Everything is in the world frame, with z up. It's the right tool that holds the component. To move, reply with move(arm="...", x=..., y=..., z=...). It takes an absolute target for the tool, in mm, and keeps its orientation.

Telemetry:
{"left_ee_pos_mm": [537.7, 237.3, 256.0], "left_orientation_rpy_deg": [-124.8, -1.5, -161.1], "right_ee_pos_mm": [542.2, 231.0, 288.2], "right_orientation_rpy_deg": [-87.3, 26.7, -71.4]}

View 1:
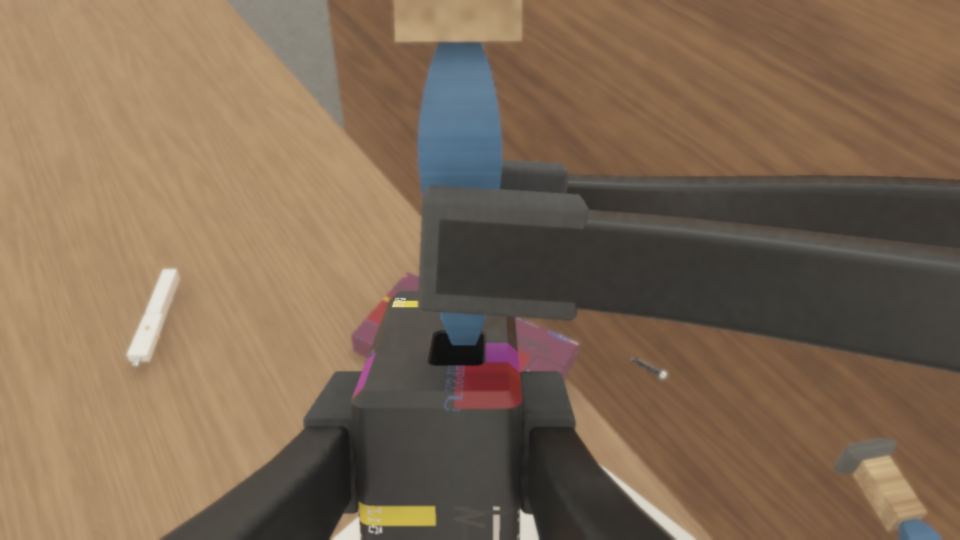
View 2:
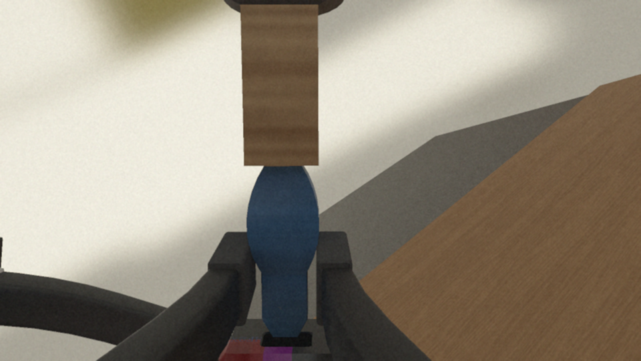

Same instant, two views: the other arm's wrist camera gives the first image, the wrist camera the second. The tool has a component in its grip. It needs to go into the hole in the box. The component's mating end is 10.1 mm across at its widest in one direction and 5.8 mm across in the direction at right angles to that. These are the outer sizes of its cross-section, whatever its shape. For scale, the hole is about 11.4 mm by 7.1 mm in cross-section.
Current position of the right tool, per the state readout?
[542.2, 231.0, 288.2]
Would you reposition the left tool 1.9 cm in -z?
move(arm="left", x=537.7, y=237.3, z=237.0)
